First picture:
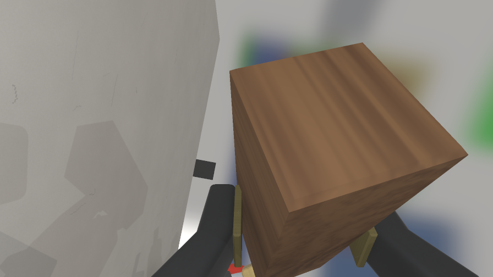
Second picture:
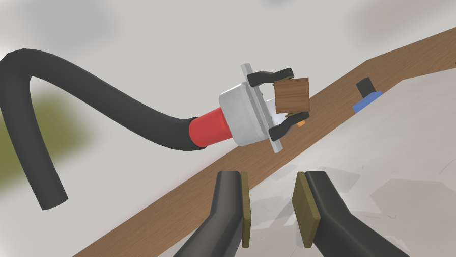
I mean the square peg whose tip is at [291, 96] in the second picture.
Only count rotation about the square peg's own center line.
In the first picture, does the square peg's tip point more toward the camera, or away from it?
away
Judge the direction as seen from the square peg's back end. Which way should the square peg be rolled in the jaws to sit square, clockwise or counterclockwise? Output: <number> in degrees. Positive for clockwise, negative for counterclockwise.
17.7
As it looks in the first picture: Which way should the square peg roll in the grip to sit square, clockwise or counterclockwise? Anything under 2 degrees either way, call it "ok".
clockwise
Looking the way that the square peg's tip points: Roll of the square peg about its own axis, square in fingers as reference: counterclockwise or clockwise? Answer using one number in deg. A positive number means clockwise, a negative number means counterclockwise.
-17.7
